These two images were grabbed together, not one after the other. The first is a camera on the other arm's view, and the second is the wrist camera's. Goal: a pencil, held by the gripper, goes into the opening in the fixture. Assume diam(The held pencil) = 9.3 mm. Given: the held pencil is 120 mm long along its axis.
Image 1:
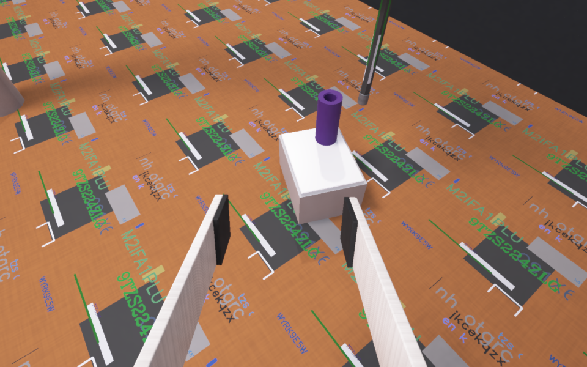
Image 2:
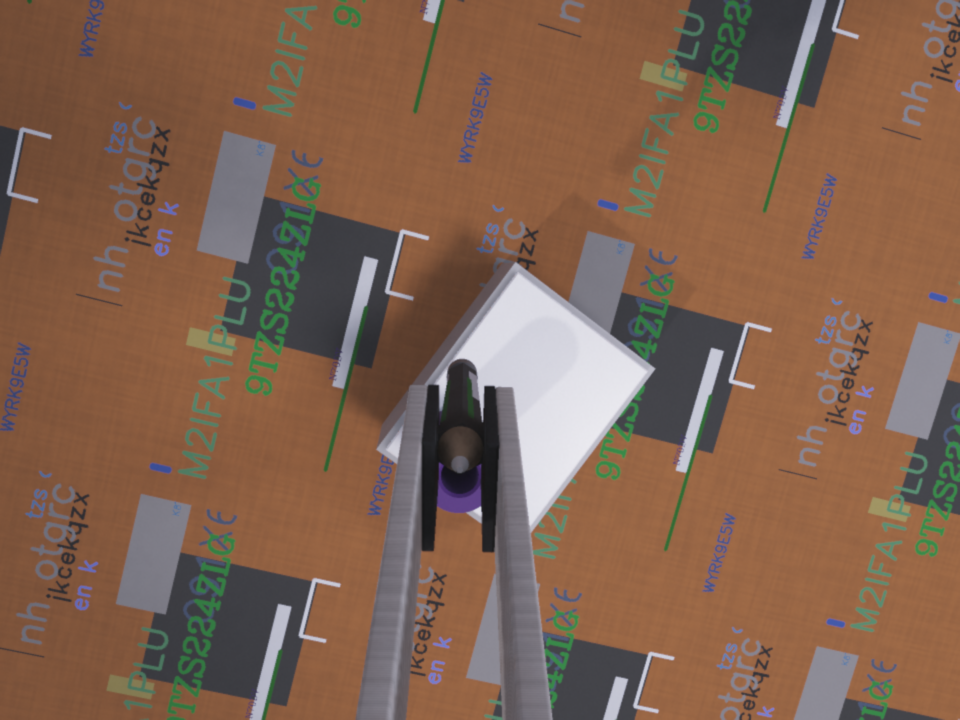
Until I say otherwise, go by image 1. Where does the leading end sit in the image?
(362, 103)
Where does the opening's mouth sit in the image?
(330, 96)
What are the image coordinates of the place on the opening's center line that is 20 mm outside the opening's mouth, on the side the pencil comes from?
(332, 79)
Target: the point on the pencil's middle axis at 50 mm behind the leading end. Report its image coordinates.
(374, 52)
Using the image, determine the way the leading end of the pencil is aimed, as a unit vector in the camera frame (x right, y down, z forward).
[-0.04, 0.65, 0.75]
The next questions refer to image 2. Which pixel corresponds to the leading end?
(462, 373)
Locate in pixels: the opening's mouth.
(459, 476)
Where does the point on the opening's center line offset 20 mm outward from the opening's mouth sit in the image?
(463, 493)
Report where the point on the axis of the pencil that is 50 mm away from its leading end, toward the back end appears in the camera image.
(461, 398)
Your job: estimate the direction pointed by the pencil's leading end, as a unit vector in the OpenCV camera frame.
[-0.02, -0.11, 0.99]
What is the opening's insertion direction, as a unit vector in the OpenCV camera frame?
[-0.08, -0.11, 0.99]
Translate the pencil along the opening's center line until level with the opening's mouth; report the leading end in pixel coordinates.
(460, 369)
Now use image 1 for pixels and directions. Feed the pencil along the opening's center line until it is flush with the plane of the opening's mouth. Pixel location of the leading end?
(360, 111)
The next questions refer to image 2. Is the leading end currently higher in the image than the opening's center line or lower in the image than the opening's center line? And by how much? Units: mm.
Higher, 35 mm
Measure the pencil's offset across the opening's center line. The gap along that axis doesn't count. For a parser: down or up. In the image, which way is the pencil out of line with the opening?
up
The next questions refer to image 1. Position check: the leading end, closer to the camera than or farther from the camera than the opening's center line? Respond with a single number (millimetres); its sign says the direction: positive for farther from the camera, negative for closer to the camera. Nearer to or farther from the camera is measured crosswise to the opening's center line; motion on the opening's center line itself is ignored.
-17
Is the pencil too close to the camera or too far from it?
Too close
